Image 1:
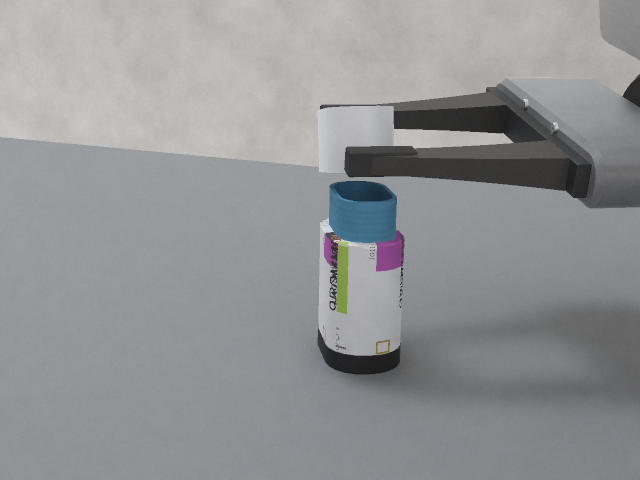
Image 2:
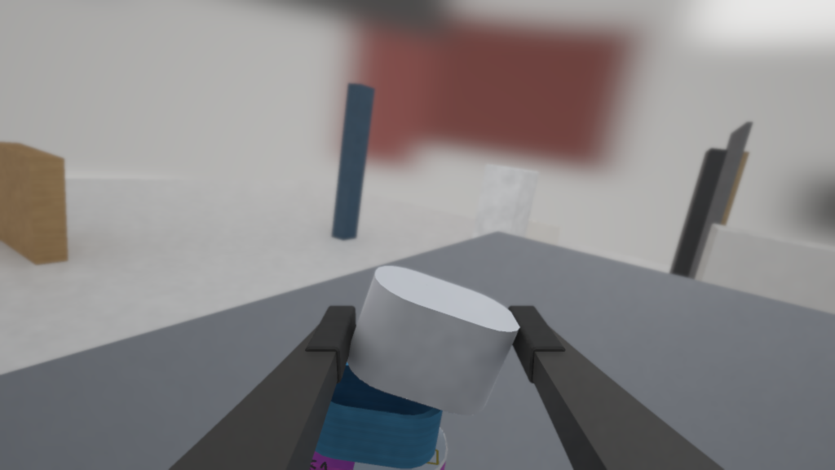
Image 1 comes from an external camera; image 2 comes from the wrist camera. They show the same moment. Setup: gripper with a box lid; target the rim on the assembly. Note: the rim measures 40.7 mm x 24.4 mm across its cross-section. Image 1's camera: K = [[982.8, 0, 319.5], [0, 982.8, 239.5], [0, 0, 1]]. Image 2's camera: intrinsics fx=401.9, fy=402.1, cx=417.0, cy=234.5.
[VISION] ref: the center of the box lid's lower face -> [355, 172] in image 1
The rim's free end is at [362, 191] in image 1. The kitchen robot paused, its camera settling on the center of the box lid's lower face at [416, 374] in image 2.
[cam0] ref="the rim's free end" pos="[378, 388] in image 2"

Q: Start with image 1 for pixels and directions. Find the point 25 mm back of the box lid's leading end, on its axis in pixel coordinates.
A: [354, 112]
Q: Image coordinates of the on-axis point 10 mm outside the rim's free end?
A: [363, 167]
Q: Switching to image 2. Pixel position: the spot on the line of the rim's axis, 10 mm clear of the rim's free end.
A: [383, 358]
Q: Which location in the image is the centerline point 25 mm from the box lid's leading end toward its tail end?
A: [445, 301]
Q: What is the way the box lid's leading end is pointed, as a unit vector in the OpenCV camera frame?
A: [-0.34, 0.92, 0.20]
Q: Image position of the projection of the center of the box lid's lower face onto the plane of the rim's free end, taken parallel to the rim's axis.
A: [413, 391]
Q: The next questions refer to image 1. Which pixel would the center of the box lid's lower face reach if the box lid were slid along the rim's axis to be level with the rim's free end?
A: [355, 185]
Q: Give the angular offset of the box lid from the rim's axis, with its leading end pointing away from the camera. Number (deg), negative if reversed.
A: -11
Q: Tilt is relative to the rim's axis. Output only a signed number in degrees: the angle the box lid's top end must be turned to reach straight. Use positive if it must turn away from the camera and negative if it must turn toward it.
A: -11
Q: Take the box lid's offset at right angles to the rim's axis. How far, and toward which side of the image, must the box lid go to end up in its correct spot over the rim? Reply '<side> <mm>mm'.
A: right 3mm
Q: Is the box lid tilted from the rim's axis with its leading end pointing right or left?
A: right
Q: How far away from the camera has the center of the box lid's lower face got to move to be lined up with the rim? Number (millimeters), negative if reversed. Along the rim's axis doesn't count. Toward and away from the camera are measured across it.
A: -10
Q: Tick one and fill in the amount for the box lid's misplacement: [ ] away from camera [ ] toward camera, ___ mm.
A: Away from camera, 10 mm
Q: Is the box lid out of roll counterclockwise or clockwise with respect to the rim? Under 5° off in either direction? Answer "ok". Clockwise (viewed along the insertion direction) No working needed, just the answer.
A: ok
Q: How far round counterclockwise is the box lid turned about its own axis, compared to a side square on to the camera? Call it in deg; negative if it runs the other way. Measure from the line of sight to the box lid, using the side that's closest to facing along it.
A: 12
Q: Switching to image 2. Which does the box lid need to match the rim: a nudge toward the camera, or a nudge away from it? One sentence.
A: It needs a nudge toward the camera.
